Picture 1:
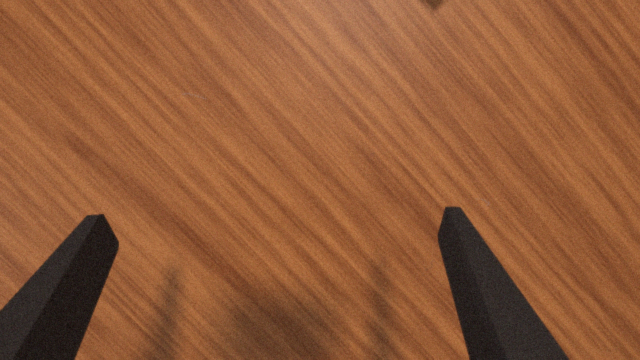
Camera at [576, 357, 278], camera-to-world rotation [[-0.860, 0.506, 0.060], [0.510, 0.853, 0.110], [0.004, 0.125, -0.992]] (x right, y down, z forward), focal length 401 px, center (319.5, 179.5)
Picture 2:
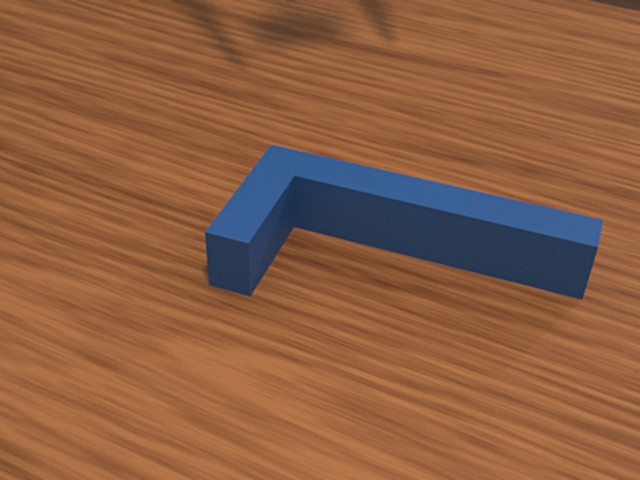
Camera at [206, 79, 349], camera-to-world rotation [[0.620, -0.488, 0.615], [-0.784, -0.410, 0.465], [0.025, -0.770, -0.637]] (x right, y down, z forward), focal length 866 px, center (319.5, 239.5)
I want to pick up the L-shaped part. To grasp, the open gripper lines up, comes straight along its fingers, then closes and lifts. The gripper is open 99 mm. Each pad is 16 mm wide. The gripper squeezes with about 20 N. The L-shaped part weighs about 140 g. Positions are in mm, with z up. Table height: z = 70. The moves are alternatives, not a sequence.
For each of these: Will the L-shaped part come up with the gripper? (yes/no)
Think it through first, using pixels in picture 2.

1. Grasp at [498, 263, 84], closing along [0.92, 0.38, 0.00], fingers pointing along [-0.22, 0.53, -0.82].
Open fingertips: [355, 275] and [399, 159]
Their height above the table: 14 mm
Way in: clear.
The fingers overlap it by 28 mm from their tips.
Width at the pads: 23 mm
Once gripped, the pads press on it head-on.
Weight: about 140 g
Center of mass: [378, 221]
The pads can hold that.
Answer: yes

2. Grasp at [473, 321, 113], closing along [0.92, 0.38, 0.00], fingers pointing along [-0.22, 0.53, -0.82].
Open fingertips: [223, 200] and [289, 94]
Their height above the table: 43 mm
Way in: clear.
Between the pads: nothing. They close 7 mm short of it.
Answer: no

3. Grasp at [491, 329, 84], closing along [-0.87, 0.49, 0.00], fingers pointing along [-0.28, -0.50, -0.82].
Open fingertips: [180, 188] and [355, 151]
Their height above the table: 14 mm
Way in: clear.
The fingers overlap it by 4 mm from their tips.
They only catch its edge, so the first finger pushes it aside.
Answer: no

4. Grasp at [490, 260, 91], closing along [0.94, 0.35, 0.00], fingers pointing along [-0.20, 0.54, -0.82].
Open fingertips: [348, 275] and [401, 157]
Their height above the table: 21 mm
Way in: clear.
The fingers overlap it by 19 mm from their tips.
Width at the pads: 21 mm
Once gripped, the pads press on it head-on.
Weight: about 140 g
Center of mass: [378, 221]
The pads can hold that.
Answer: yes

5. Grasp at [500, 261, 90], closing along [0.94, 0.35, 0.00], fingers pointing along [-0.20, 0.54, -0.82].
Open fingertips: [359, 264] and [410, 150]
Their height above the table: 20 mm
Way in: clear.
The fingers overlap it by 20 mm from their tips.
Width at the pads: 21 mm
Once gripped, the pads press on it head-on.
Weight: about 140 g
Center of mass: [378, 221]
The pads can hold that.
Answer: yes

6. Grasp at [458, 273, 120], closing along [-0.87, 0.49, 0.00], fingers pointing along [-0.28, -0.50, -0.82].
Open fingertips: [209, 205] and [413, 161]
Their height above the table: 50 mm
Way in: clear.
Between the pads: nothing. They close 16 mm short of it.
Answer: no
